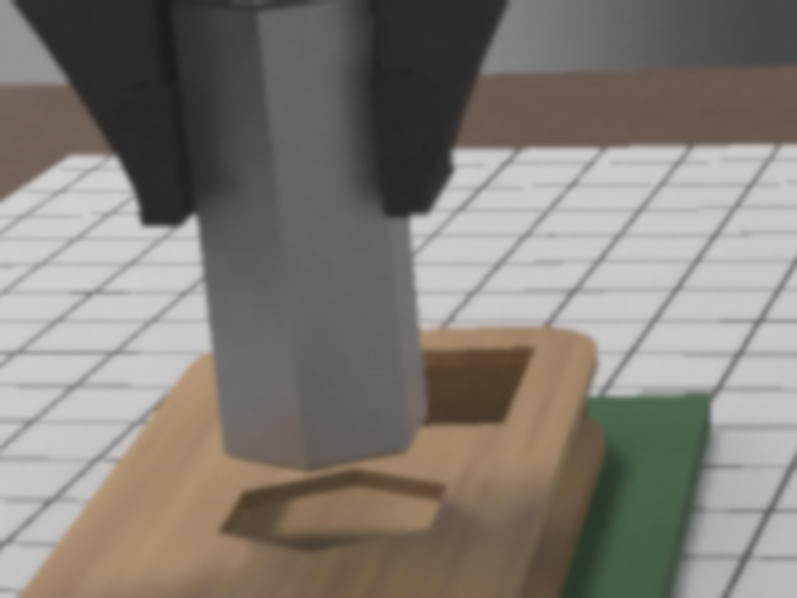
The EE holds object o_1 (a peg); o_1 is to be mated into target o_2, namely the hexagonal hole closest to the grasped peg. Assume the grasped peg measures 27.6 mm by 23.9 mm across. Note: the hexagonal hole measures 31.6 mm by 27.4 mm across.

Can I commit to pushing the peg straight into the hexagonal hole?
Yes. It's lined up and straight, so slide it straight in.
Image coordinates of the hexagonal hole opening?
[333, 508]
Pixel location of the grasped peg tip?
[327, 439]
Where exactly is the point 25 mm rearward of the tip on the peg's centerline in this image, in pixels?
[307, 248]
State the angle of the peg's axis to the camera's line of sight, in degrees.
72
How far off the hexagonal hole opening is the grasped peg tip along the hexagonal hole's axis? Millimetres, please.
9.1 mm
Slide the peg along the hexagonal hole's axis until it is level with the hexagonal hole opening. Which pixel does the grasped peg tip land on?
[334, 507]
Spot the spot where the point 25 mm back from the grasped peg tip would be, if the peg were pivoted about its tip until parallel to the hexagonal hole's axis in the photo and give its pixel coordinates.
[307, 248]
